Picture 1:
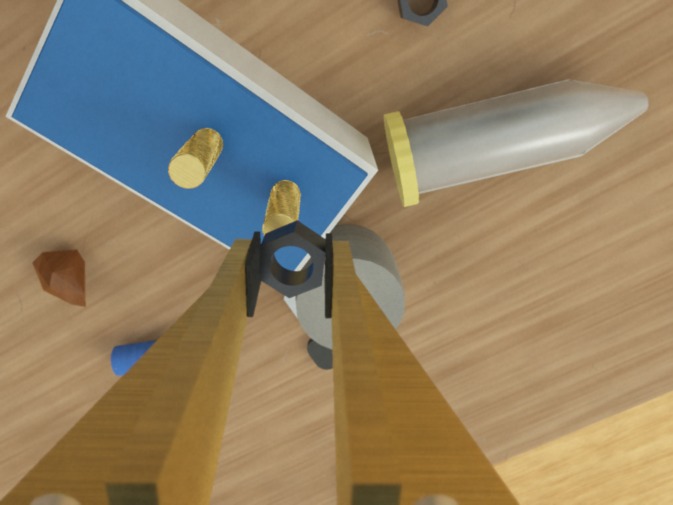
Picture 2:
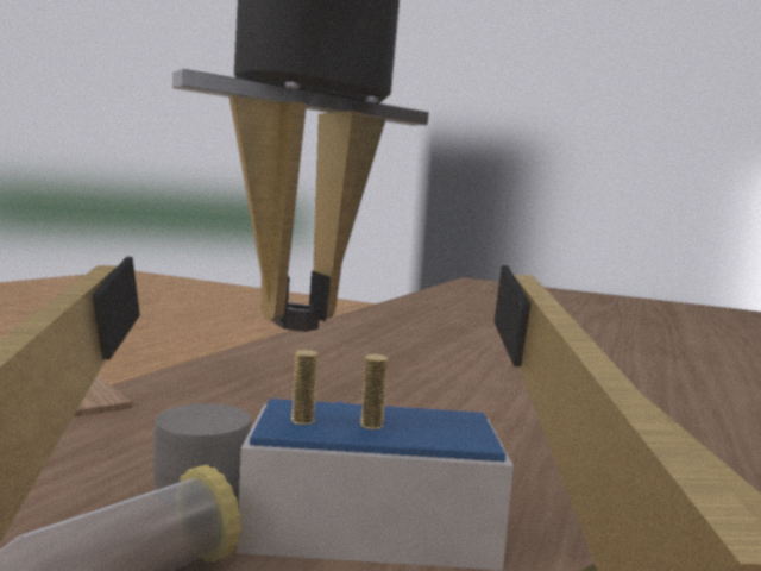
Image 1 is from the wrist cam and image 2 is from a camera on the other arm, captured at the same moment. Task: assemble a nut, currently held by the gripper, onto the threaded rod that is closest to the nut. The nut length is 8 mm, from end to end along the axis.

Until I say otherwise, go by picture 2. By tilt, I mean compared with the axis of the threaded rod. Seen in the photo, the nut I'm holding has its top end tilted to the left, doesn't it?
No

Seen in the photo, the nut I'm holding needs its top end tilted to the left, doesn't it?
Yes

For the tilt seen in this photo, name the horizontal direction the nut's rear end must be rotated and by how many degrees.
Left, 4°

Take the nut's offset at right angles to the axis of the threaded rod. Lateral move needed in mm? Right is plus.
5 mm

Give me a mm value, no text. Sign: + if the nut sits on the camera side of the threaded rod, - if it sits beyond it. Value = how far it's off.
1

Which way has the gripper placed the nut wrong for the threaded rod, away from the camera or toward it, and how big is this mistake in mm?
Toward the camera, 1 mm.
